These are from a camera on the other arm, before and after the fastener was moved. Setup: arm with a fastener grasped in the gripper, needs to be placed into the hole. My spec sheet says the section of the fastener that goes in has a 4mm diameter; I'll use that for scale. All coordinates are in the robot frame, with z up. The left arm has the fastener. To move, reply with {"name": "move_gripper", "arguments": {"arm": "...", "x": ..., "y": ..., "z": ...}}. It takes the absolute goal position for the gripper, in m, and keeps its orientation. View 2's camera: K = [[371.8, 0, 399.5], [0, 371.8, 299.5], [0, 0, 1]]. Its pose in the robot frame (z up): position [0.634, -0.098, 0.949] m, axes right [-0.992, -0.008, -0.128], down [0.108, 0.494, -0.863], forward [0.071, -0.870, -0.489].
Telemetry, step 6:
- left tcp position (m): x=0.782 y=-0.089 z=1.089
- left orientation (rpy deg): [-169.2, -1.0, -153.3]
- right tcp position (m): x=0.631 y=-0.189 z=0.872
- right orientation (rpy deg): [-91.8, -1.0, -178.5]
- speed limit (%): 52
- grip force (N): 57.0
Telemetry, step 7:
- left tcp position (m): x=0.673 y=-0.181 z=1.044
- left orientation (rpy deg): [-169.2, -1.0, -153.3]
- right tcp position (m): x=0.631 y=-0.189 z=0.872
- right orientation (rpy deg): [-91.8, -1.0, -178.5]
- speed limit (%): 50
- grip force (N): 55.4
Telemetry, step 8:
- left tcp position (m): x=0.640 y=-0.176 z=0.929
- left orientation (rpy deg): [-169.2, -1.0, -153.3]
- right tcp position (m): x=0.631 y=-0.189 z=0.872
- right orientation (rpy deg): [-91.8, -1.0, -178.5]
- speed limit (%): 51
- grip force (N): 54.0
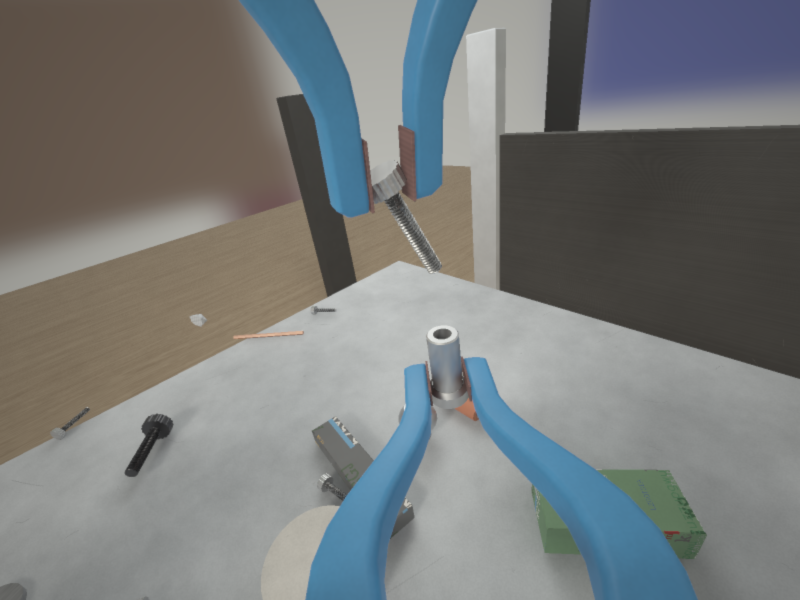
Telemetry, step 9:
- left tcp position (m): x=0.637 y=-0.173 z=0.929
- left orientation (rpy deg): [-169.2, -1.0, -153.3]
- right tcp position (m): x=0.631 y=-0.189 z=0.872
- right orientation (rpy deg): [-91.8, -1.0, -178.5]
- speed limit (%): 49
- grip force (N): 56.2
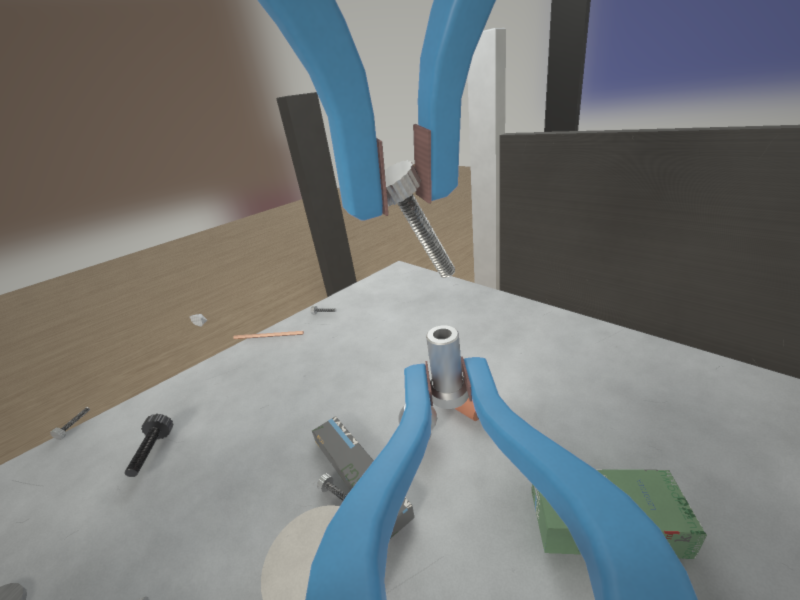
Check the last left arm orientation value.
[-169.2, -1.0, -153.3]
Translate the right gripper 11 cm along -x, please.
{"name": "move_gripper", "arguments": {"arm": "right", "x": 0.521, "y": -0.189, "z": 0.872}}
